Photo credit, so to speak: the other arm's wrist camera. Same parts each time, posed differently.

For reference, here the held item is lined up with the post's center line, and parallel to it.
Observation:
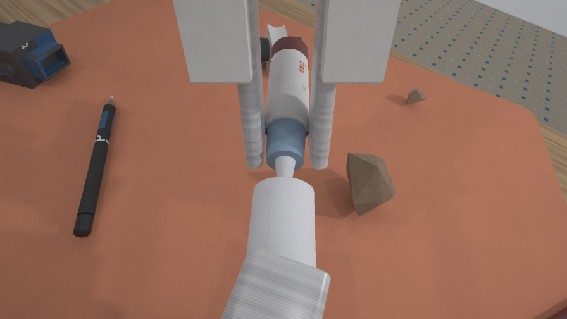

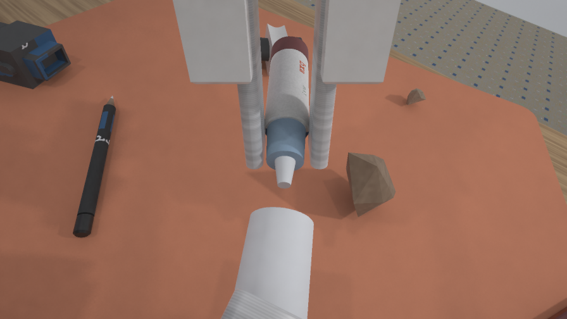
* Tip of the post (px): (284, 185)
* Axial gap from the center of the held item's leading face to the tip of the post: 13 mm

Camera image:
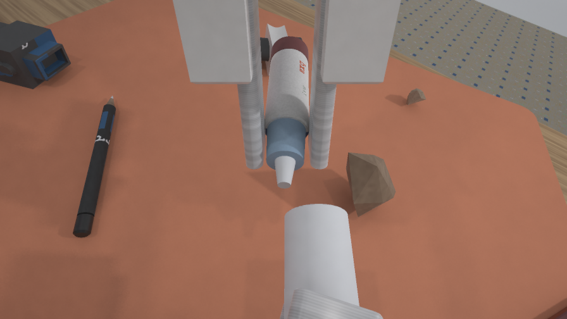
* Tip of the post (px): (284, 185)
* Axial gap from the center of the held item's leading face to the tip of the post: 10 mm

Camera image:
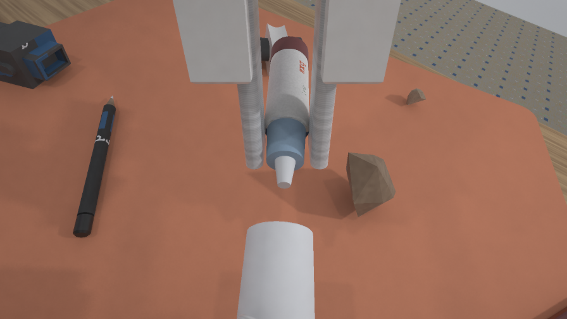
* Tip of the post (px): (284, 185)
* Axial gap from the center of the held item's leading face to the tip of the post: 17 mm

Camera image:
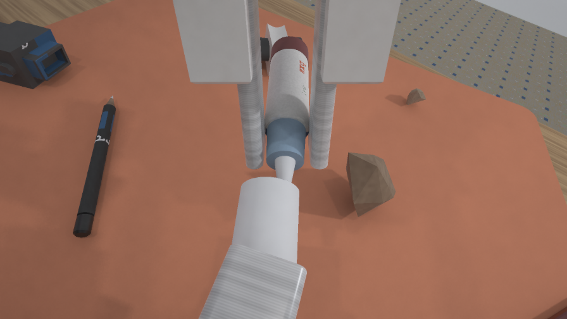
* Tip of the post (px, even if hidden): (284, 185)
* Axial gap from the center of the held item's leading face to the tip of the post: 1 mm
